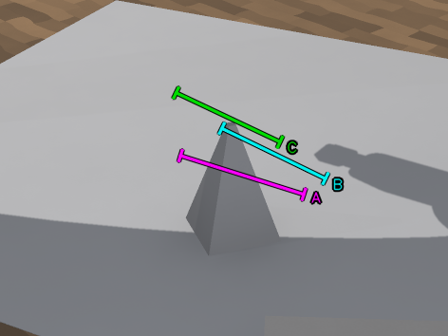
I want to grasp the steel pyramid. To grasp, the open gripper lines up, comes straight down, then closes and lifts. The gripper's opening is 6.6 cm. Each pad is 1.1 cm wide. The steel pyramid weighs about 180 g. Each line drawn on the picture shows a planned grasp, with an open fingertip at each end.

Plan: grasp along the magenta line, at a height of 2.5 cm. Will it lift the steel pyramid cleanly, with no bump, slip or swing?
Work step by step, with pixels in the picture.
Open fingertips: (180, 155) and (303, 194)
Way in: clear.
The fingers overlap it by 2.7 cm from their tips.
They meet a corner or a slope.
That's too steep for friction to hold.
Answer: No
